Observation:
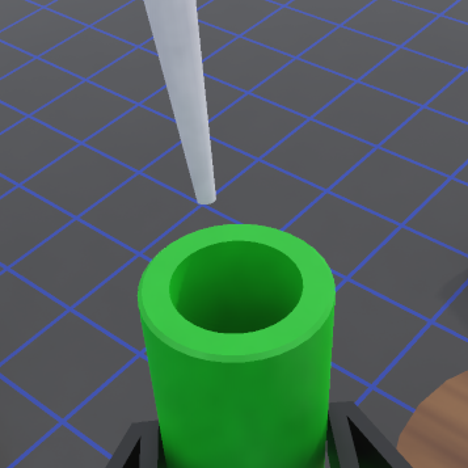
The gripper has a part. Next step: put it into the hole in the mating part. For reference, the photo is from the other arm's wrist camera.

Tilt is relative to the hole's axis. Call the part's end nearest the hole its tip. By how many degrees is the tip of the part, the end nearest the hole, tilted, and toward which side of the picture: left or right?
5° to the right
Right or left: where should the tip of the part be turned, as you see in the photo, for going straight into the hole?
left
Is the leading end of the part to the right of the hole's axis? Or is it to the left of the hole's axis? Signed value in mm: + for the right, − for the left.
-2.0
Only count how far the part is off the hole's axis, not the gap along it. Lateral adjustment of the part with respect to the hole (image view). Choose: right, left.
Right
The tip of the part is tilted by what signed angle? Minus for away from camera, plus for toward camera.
+10°
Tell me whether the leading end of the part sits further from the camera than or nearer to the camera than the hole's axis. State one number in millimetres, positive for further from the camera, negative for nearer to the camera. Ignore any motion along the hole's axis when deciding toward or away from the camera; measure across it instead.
3.6
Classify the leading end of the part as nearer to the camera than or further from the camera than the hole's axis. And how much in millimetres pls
Further, 3.6 mm
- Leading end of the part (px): (206, 199)
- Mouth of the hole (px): (236, 284)
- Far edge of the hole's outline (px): (232, 240)
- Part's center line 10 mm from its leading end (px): (185, 82)
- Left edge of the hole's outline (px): (169, 289)
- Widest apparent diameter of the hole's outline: 134 px
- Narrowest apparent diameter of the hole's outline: 92 px
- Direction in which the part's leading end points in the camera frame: [0.12, 0.77, 0.62]
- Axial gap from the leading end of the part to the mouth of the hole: 6.4 mm
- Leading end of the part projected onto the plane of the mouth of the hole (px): (211, 258)
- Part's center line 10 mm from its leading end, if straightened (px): (197, 91)
